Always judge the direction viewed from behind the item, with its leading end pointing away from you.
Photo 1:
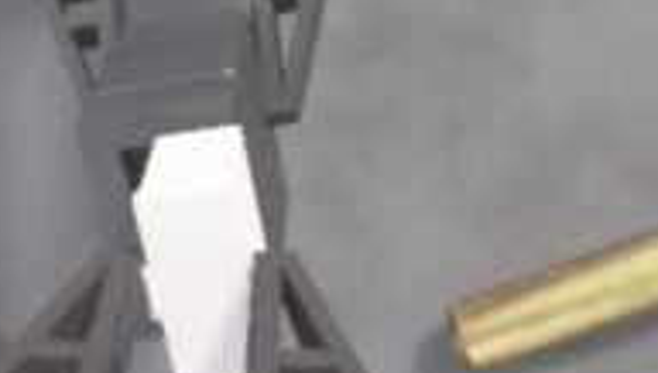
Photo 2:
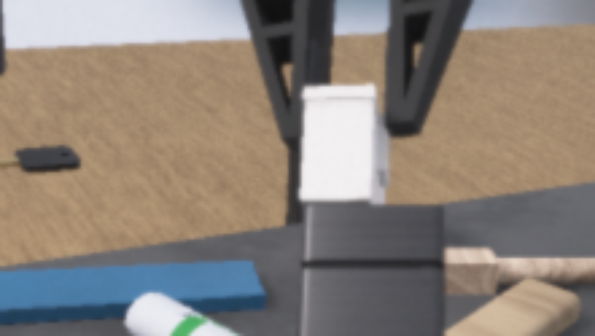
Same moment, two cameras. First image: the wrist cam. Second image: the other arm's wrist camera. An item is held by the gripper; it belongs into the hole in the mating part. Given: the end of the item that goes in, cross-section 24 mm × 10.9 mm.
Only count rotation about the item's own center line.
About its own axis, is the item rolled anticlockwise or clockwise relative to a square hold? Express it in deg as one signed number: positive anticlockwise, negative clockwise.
11
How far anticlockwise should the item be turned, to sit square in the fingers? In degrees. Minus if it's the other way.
-11
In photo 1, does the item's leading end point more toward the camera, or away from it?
Away
